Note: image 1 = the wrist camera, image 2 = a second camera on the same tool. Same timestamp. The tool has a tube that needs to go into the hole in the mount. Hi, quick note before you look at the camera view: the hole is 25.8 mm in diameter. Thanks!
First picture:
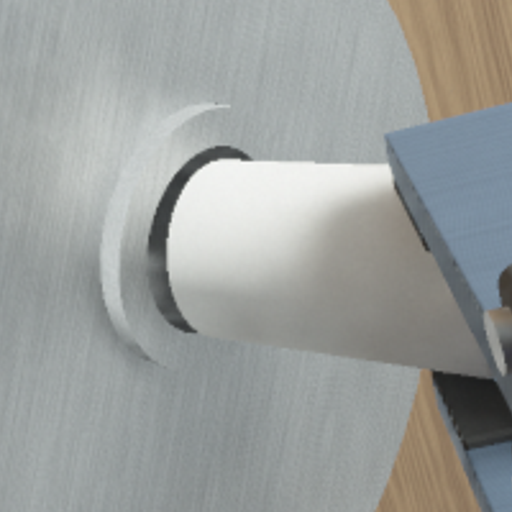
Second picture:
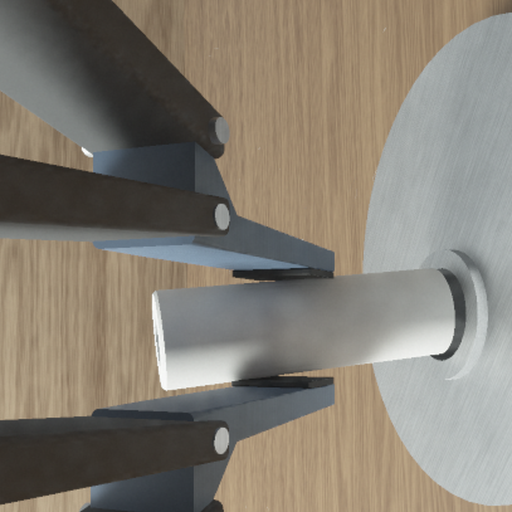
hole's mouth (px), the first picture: (211, 239)
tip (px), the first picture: (223, 248)
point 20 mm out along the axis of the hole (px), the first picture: (334, 272)
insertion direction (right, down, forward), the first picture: [-0.67, -0.12, 0.73]
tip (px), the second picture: (434, 310)
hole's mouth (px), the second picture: (440, 314)
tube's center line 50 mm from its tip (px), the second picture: (255, 330)
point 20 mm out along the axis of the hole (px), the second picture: (375, 314)
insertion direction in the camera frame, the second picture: [0.89, 0.01, 0.46]
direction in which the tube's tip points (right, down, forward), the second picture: [0.92, -0.10, 0.37]
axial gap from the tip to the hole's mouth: 2 mm
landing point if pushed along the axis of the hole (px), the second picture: (440, 311)
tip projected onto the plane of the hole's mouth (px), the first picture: (213, 245)
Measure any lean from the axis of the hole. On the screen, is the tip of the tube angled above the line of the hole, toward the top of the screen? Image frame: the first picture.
No
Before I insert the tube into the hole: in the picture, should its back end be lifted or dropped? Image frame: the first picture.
Dropped
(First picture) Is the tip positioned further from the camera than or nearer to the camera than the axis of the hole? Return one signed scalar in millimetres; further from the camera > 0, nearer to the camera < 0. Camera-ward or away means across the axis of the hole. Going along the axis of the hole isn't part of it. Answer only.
1
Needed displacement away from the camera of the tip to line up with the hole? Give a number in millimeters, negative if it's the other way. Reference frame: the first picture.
-1
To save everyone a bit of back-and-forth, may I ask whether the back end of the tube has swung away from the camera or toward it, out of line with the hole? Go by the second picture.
Away
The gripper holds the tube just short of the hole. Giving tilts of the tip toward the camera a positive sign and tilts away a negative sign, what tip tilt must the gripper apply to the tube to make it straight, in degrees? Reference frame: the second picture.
-5°
